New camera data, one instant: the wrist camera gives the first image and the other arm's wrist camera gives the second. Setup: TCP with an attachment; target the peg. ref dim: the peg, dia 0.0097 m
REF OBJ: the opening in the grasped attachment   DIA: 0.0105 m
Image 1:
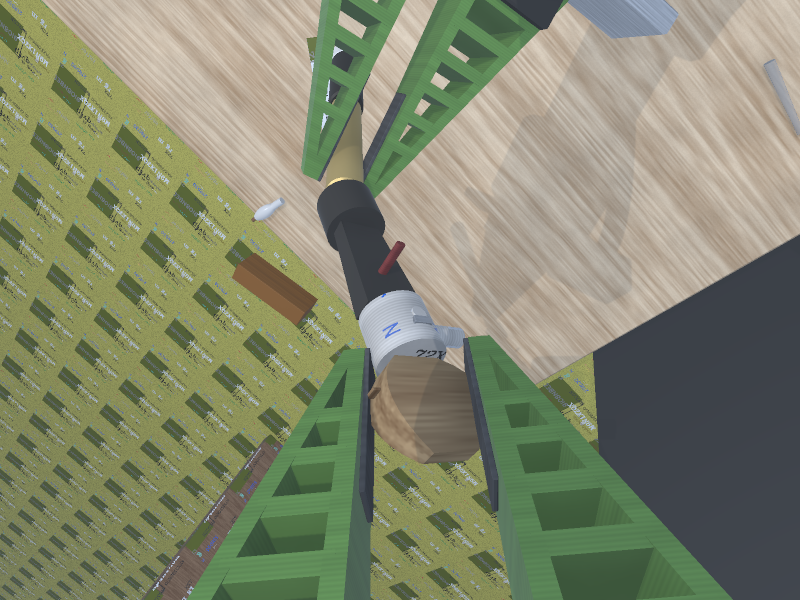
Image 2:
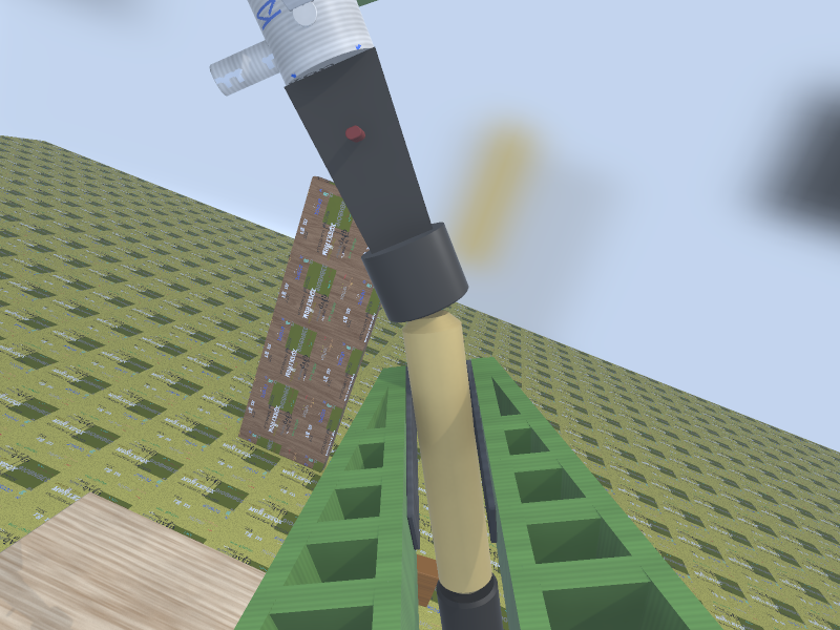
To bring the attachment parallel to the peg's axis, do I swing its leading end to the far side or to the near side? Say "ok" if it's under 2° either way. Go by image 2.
Near side

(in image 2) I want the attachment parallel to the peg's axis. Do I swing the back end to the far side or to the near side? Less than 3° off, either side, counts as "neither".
Far side

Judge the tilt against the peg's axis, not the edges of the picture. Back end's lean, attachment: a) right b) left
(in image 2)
b

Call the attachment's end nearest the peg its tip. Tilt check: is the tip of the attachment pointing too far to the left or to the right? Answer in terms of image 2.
right
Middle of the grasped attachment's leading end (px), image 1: x=344, y=202
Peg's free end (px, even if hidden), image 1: x=344, y=198
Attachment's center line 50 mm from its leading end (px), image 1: x=412, y=365
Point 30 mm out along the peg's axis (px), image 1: x=343, y=281
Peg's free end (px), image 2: x=430, y=314
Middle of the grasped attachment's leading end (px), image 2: x=428, y=303
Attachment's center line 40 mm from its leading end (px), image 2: x=323, y=50
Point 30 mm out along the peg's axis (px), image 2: x=404, y=121
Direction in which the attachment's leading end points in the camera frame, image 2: [0.38, 0.89, 0.27]
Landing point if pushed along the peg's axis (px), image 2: x=430, y=314
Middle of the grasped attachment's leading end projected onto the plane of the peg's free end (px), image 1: x=344, y=198

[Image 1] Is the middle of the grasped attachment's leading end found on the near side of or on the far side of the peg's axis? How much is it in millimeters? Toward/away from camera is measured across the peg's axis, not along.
0.0 mm
